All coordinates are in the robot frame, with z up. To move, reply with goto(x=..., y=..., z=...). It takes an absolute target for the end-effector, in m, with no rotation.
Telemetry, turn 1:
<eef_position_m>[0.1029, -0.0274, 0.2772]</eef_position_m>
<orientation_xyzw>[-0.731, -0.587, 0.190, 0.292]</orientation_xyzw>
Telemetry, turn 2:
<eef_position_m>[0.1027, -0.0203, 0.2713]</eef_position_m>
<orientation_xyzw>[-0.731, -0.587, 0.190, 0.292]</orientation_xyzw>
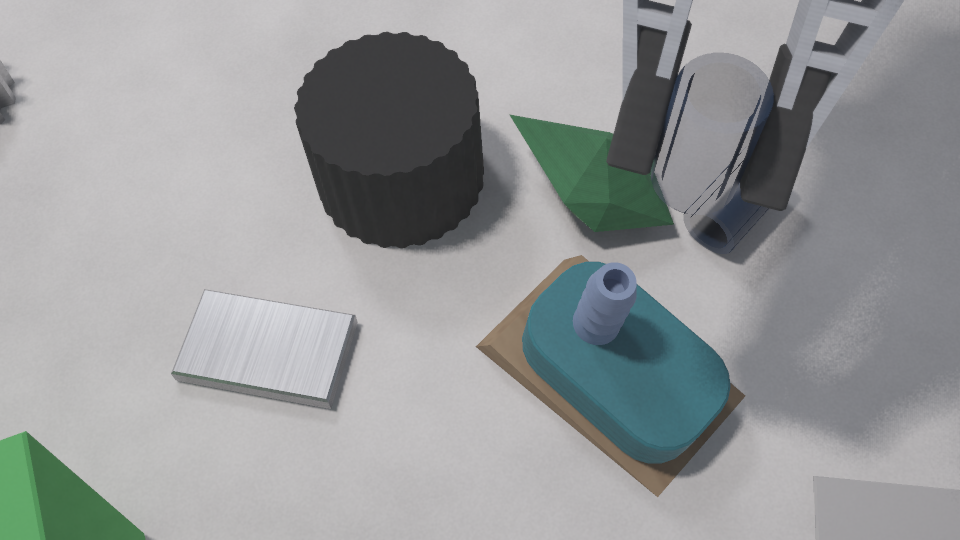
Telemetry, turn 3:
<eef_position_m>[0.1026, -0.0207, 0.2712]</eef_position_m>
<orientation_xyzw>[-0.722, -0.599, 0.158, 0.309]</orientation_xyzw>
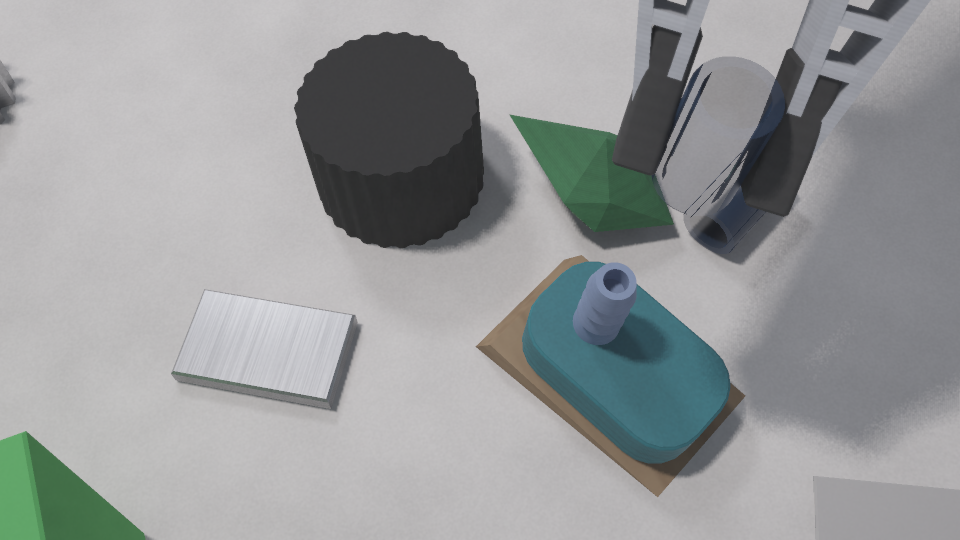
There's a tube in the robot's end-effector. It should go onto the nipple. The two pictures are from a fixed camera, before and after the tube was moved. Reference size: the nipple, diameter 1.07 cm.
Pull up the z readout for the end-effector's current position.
0.2712

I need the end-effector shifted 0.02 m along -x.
goto(x=0.0826, y=-0.0207, z=0.2712)

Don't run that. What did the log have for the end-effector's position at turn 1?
[0.1029, -0.0274, 0.2772]

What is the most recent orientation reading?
[-0.722, -0.599, 0.158, 0.309]
